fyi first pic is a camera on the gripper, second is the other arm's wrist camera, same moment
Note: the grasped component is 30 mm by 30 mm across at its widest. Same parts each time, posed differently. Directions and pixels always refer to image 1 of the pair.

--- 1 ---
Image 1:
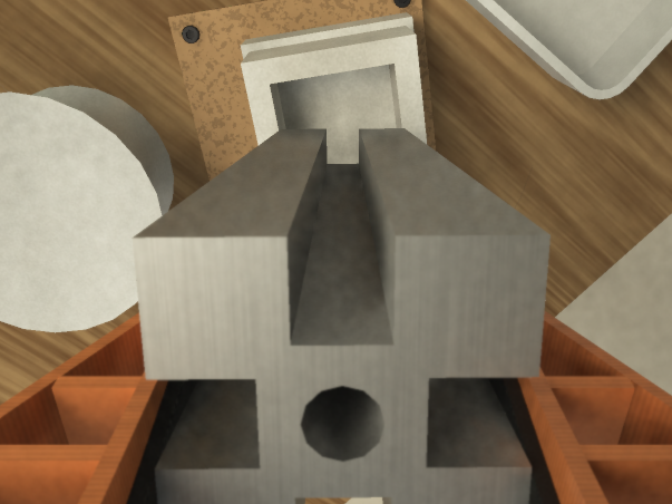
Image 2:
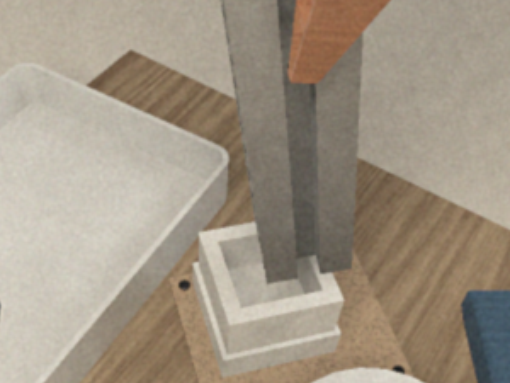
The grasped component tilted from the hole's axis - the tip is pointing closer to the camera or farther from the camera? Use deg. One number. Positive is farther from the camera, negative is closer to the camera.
10

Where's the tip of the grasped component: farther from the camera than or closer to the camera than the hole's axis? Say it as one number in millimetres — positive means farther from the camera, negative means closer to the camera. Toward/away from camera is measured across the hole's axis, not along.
11

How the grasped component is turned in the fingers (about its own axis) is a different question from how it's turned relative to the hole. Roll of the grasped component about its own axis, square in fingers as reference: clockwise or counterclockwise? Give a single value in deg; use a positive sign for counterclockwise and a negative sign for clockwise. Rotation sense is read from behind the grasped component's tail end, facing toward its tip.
0
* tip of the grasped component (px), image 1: (343, 190)
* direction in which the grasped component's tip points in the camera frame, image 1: [0.00, -0.27, 0.96]

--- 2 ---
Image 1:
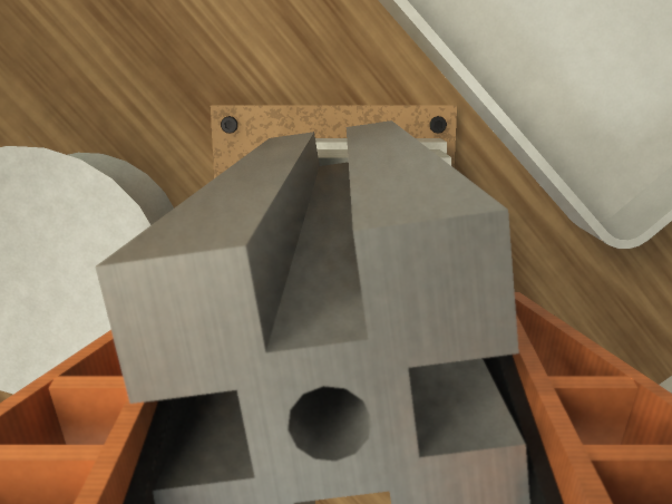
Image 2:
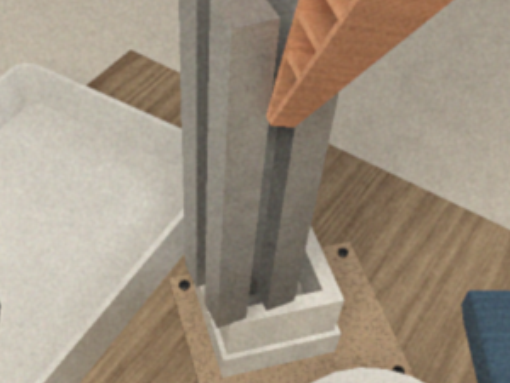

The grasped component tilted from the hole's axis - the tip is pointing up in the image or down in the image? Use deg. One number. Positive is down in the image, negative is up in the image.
0

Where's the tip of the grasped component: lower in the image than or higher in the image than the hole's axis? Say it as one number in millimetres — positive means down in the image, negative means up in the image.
-14

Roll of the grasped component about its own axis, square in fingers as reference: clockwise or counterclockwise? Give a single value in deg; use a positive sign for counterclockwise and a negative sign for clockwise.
8
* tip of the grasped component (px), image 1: (339, 190)
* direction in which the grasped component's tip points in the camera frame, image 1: [0.00, -0.27, 0.96]
